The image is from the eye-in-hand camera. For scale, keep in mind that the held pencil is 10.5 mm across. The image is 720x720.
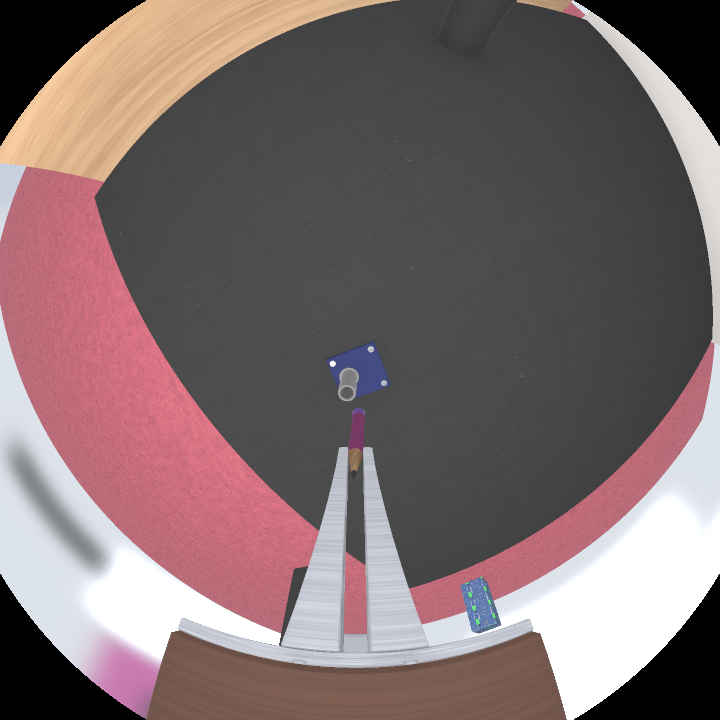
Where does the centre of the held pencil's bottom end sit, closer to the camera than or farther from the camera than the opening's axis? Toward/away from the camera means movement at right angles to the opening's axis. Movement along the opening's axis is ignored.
Farther
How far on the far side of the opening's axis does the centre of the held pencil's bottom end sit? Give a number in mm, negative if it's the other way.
13.5
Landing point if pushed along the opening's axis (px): (358, 408)
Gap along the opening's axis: 8.2 mm
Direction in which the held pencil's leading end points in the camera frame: [0.03, -0.22, 0.98]
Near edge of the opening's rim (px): (347, 387)
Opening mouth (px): (347, 393)
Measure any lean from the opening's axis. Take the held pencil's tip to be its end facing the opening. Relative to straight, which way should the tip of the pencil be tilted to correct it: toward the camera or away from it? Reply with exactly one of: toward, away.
toward
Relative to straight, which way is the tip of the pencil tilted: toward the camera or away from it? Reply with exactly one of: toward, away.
away
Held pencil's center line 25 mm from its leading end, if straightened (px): (358, 428)
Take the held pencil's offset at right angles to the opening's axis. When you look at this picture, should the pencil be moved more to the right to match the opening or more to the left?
left
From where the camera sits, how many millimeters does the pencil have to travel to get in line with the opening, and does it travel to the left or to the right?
11.1 mm, to the left
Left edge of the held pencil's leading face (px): (353, 412)
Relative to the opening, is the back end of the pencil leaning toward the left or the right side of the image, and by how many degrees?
Toward the left side, 1.6 degrees
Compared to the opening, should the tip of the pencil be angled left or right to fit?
Left.
